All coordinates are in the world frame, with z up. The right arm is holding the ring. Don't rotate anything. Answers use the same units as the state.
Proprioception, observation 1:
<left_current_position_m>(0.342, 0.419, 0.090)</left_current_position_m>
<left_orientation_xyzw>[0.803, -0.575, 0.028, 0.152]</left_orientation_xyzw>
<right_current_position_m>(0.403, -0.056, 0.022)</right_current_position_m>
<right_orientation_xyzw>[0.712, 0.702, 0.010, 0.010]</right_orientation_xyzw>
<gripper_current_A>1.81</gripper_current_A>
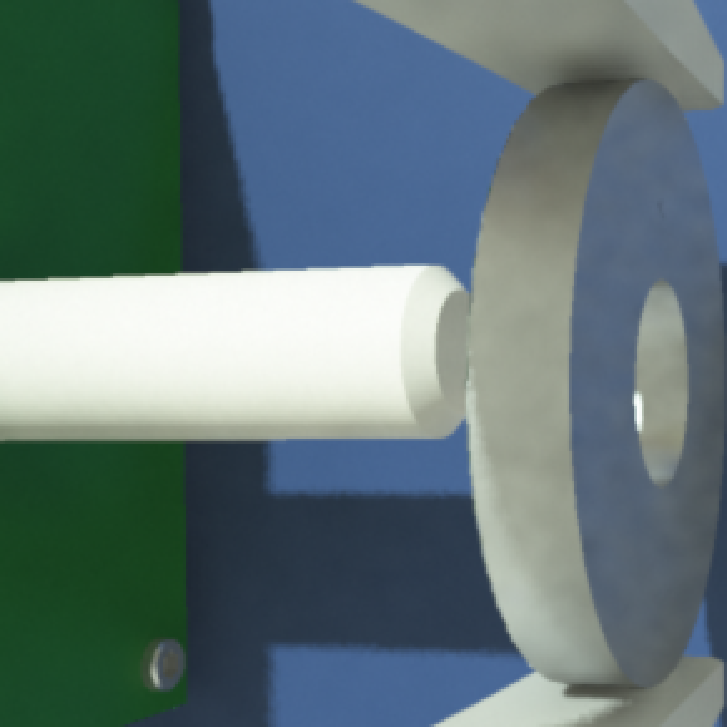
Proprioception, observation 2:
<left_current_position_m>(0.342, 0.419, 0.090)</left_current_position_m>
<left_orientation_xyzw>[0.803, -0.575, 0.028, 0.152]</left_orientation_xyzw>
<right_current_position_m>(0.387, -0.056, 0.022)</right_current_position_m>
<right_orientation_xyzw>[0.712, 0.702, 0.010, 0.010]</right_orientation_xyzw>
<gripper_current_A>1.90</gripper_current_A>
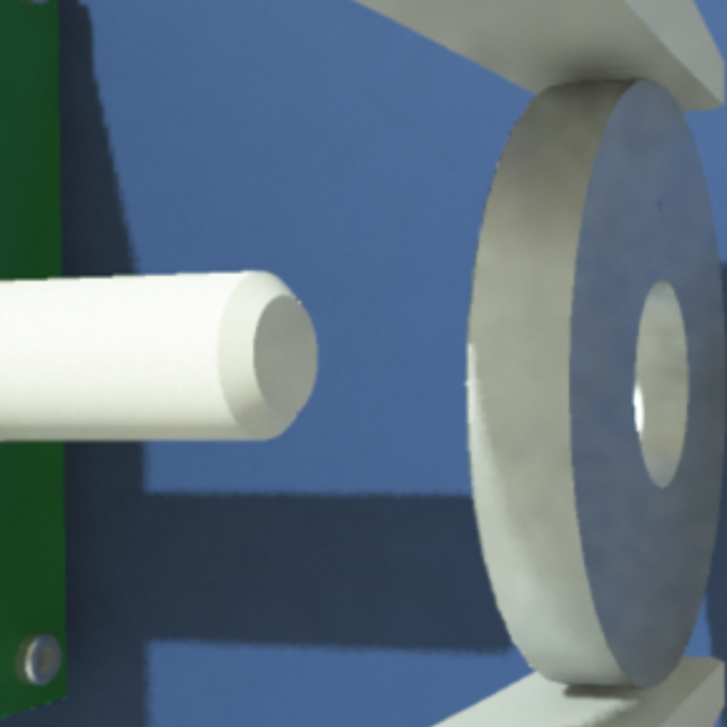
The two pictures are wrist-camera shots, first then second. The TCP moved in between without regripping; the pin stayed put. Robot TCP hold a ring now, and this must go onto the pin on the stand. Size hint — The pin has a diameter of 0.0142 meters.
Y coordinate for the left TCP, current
0.419 m
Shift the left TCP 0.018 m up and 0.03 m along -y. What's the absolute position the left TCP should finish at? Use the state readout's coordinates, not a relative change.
(0.342, 0.389, 0.108)
